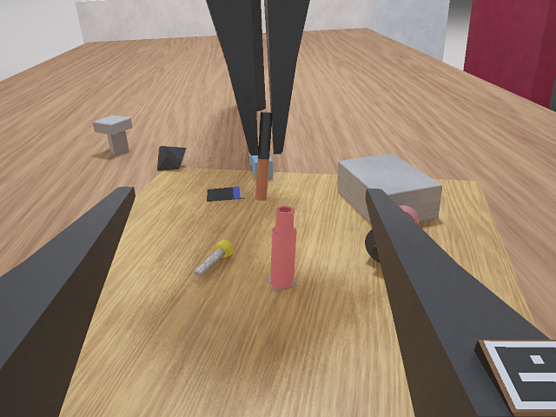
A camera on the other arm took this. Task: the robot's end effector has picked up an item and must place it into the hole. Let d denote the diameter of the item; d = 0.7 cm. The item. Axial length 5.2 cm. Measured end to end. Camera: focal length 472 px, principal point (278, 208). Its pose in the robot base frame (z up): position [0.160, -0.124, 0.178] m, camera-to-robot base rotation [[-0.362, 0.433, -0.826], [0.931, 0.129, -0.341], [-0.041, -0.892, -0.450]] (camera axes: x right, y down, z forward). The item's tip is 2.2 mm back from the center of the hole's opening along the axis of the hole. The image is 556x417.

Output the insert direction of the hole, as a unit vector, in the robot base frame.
[0.06, -0.06, -1.00]
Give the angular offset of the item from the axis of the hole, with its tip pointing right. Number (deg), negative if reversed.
-2.2
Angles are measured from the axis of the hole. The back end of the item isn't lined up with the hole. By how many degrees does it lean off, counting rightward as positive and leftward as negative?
+2.2°
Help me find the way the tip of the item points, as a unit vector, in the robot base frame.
[0.22, -0.03, -0.97]
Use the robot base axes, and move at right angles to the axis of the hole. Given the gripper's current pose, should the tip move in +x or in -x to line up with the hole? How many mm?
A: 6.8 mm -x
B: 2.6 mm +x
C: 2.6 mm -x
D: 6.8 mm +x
B
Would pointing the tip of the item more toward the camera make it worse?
Yes
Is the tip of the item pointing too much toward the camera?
Yes
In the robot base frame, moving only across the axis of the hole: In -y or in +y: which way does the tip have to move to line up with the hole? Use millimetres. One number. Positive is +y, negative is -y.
16.8
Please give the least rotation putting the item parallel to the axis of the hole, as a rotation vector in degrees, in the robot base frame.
[-1, 10, -1]
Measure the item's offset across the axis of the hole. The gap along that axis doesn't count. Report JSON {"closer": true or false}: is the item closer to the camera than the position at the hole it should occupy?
{"closer": false}
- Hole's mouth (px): (285, 209)
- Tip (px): (260, 199)
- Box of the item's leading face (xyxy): [255, 197, 266, 200]
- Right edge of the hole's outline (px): (291, 209)
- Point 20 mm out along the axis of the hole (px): (286, 177)
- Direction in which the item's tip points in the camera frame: [-0.07, 0.96, 0.27]
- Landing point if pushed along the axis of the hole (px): (260, 202)
